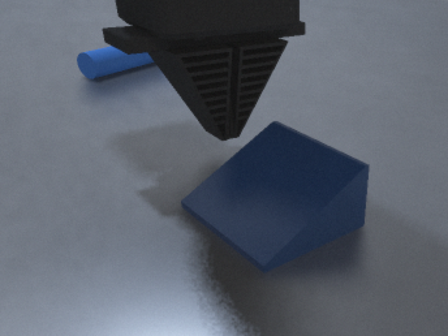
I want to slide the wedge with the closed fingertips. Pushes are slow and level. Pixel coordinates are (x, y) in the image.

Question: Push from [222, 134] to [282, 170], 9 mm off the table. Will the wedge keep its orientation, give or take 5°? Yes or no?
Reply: No
